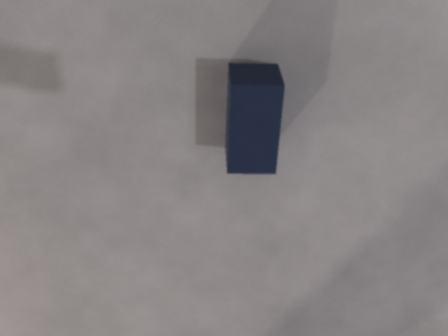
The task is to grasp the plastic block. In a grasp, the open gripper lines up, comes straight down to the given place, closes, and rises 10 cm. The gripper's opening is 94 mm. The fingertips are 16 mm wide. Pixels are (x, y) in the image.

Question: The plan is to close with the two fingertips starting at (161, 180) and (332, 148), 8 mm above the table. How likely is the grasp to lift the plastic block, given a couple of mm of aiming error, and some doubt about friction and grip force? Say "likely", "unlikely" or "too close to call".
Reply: too close to call
